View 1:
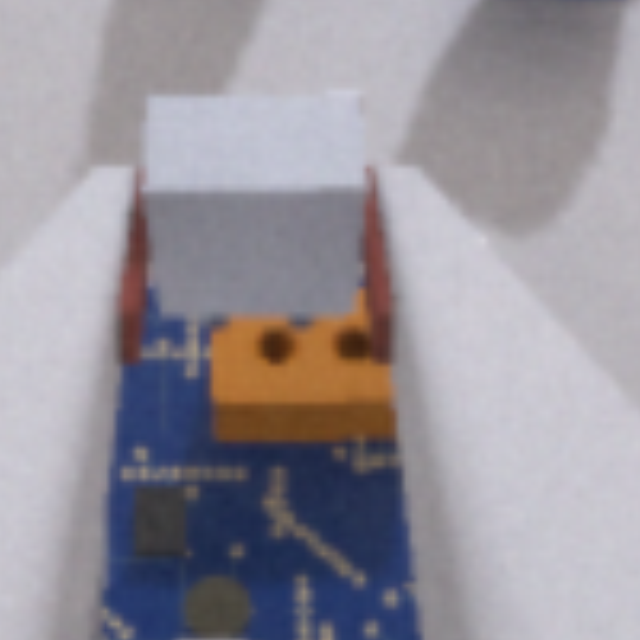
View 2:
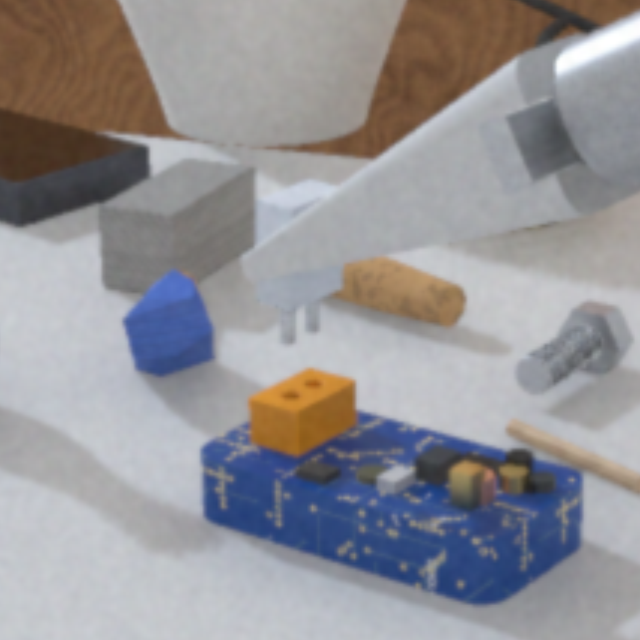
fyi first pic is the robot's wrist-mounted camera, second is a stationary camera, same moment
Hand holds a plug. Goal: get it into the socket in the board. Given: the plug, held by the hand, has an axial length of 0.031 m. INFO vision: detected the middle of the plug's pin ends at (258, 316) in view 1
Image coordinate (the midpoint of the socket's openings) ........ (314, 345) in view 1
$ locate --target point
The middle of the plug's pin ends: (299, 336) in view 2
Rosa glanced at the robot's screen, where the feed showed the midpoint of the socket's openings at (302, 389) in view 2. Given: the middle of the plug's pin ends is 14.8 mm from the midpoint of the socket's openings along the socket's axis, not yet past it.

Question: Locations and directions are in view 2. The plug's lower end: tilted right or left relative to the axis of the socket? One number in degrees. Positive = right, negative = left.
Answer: -2
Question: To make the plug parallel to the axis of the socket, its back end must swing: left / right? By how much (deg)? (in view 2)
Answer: left, 2 degrees
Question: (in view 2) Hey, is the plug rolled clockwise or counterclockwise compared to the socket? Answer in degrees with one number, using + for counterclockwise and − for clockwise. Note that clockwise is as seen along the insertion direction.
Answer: -1
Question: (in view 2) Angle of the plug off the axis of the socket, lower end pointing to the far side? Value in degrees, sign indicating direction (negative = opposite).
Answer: 2
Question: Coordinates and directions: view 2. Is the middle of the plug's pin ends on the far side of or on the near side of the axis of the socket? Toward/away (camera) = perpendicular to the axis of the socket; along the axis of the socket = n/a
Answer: near side
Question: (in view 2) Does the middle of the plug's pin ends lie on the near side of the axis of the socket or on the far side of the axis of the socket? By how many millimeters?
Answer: near side, 7.4 mm
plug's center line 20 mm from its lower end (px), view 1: (255, 212)
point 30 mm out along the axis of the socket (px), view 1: (324, 191)
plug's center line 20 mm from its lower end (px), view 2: (300, 245)
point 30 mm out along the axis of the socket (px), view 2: (299, 255)
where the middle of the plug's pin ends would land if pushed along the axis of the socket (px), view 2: (301, 402)
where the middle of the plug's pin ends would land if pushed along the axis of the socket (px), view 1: (258, 383)
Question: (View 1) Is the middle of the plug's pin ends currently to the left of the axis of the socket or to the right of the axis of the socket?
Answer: left
